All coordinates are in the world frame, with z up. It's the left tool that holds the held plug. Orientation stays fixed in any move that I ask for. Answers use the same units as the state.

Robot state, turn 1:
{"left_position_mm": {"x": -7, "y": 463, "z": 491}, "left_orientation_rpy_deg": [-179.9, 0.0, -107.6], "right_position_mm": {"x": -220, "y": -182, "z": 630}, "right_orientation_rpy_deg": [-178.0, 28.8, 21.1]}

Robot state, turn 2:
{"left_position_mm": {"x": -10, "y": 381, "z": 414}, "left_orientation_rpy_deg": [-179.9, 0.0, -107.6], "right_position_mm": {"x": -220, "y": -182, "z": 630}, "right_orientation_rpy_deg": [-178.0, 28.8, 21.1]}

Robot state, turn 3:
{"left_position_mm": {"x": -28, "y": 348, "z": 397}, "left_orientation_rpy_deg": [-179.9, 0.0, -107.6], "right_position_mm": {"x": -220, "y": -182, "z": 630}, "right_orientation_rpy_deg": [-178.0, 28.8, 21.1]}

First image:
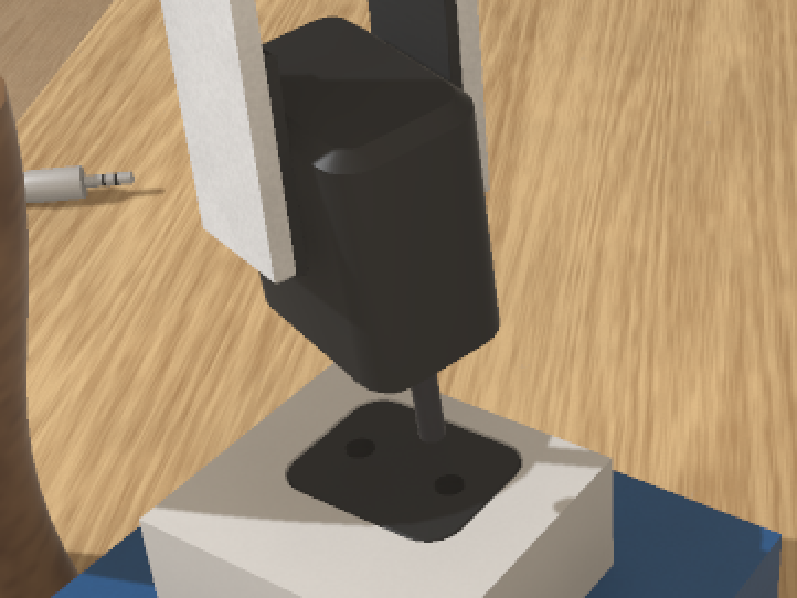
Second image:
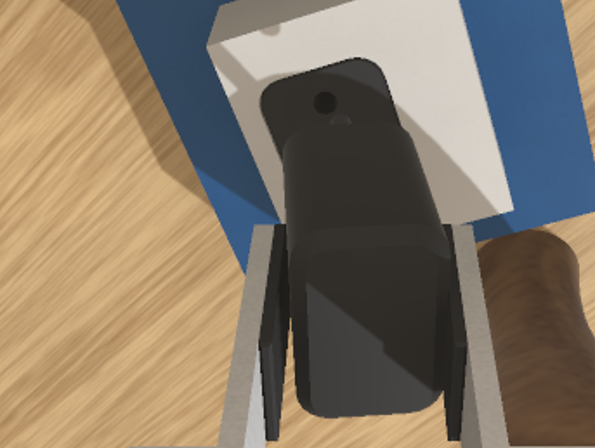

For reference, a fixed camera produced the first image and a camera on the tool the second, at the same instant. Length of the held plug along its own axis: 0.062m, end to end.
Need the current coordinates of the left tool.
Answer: {"x": -28, "y": 348, "z": 397}
